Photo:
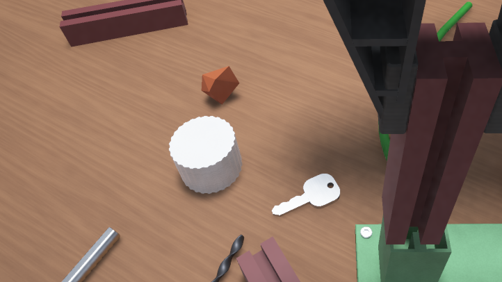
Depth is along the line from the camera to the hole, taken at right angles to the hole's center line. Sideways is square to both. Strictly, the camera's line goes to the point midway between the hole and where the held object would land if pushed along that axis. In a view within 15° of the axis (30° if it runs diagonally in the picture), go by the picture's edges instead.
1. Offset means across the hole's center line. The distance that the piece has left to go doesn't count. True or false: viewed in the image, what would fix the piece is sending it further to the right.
True

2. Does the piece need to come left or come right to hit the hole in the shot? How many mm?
Right, 3.4 mm

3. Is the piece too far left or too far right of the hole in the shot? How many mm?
Left, 3.4 mm

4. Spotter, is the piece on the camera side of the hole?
Yes
